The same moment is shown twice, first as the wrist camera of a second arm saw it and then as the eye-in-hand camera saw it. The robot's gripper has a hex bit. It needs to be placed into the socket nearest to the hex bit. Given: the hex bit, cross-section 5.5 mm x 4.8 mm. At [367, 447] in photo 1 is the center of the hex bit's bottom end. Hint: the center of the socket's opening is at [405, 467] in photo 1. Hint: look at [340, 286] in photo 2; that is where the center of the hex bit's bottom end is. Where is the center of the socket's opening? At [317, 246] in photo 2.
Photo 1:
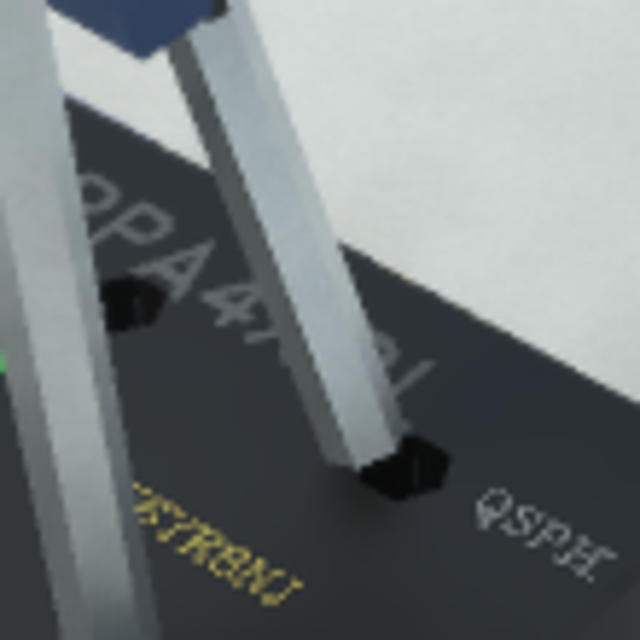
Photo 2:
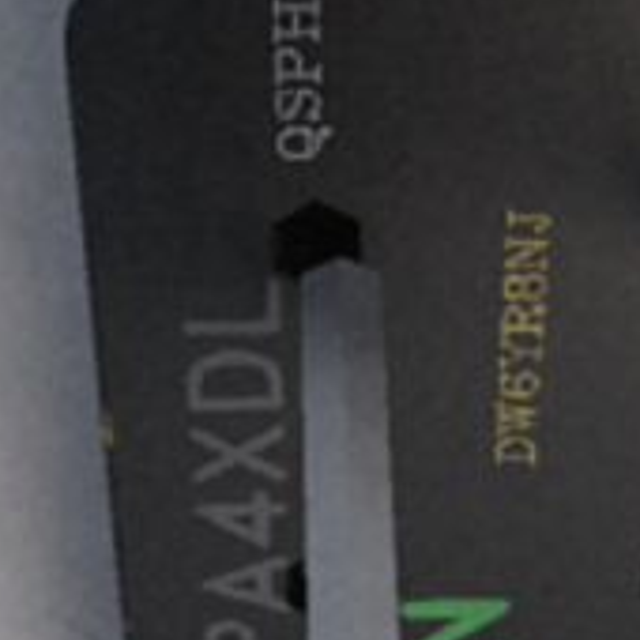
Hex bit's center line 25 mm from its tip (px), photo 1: [236, 105]
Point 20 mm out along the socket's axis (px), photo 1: [382, 227]
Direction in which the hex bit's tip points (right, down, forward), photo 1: [0.25, 0.82, 0.51]
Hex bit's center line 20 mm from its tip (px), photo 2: [350, 550]
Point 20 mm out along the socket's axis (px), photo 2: [320, 418]
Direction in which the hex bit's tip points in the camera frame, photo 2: [-0.01, -0.86, 0.51]
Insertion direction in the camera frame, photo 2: [0.01, -0.65, 0.76]
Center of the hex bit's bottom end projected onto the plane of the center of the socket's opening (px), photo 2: [340, 273]
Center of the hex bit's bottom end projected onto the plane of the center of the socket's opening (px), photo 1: [369, 467]
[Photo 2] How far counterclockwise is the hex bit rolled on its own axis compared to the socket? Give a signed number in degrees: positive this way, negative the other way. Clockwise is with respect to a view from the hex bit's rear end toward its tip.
+1
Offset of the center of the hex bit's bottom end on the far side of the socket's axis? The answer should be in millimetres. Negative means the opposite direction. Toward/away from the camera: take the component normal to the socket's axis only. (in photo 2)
+2
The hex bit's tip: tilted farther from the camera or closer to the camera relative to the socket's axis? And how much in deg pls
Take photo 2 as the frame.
Closer, 18°
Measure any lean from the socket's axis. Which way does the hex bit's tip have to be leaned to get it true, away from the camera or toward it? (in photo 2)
Away
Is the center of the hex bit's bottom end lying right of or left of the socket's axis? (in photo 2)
Right
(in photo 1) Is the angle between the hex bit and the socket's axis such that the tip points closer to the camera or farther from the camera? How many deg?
Closer, 13°
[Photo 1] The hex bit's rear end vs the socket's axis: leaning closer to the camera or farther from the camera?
Farther
